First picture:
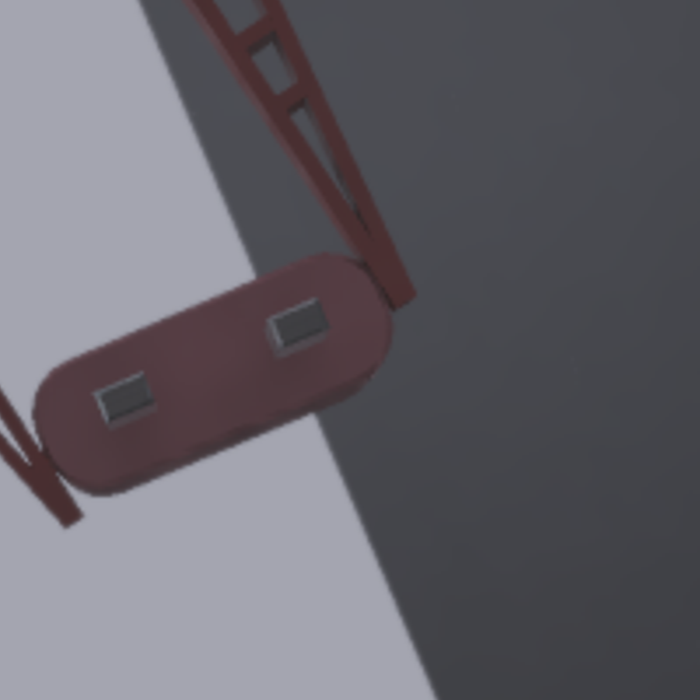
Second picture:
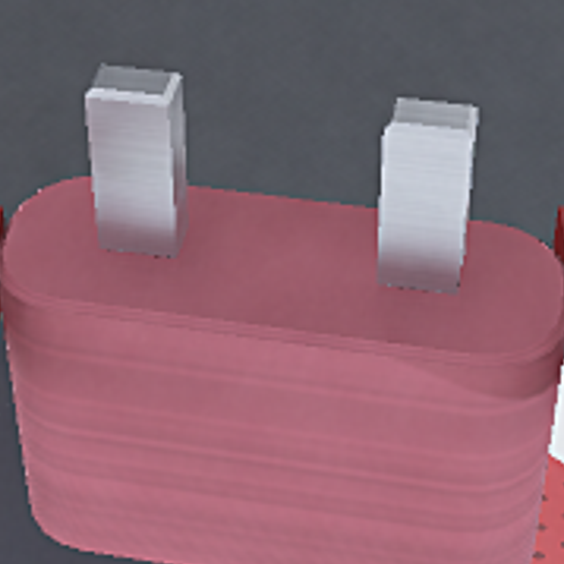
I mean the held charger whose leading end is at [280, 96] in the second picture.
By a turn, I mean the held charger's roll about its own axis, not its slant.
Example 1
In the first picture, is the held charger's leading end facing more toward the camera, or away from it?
toward
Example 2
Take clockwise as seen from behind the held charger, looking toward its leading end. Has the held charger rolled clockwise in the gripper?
no
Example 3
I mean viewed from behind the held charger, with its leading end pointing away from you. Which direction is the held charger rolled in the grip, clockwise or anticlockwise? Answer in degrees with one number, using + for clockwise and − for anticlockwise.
-11
